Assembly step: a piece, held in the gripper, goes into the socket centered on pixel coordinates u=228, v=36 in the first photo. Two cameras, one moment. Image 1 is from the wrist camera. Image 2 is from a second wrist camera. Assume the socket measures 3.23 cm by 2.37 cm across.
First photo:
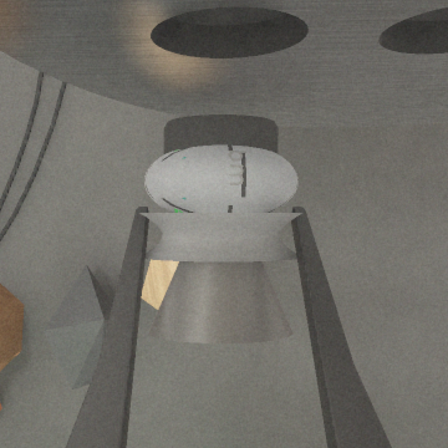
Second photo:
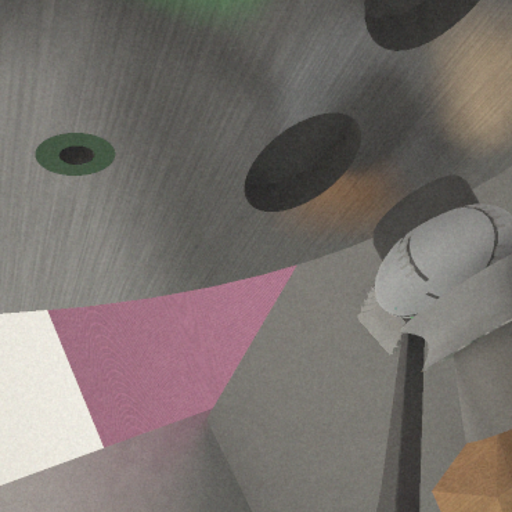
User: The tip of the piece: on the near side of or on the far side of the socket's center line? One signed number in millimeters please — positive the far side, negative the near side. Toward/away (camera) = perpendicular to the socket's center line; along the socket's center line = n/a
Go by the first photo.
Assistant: 29.3
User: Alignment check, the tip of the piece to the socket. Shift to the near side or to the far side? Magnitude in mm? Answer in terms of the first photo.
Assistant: near side, 29.3 mm
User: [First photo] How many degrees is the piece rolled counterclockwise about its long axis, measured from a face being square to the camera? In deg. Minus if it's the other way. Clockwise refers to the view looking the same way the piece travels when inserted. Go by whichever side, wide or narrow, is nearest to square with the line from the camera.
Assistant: -2
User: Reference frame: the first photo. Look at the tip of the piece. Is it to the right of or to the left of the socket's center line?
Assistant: left
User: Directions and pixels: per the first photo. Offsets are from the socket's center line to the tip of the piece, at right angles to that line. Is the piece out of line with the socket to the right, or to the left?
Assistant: left
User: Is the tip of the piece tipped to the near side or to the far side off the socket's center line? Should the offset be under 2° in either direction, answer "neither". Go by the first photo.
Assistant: neither
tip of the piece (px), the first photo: (220, 124)
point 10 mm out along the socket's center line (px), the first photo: (229, 84)
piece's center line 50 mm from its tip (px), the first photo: (220, 303)
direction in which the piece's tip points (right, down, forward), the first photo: [0.00, -1.00, 0.00]
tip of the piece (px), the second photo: (416, 211)
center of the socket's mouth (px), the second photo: (304, 167)
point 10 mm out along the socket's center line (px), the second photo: (323, 206)
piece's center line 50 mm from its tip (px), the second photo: (510, 384)
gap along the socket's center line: 11.5 mm
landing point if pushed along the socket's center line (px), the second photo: (396, 175)
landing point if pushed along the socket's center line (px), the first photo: (219, 82)
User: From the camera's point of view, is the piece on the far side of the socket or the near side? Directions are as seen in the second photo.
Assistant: The far side
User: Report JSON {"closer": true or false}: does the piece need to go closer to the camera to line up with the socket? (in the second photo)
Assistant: {"closer": true}
